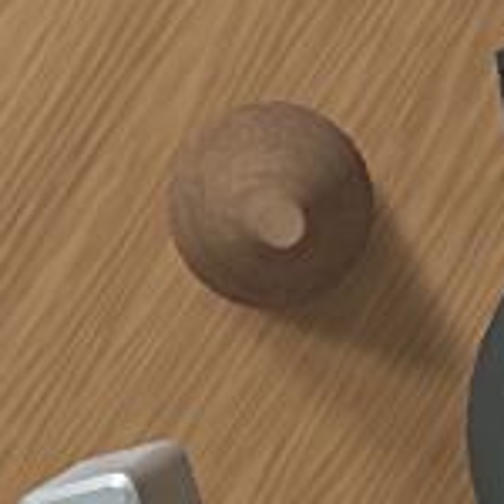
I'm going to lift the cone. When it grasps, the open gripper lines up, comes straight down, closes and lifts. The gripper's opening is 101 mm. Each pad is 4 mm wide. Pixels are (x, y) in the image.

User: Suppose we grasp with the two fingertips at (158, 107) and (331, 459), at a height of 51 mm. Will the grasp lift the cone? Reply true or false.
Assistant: false
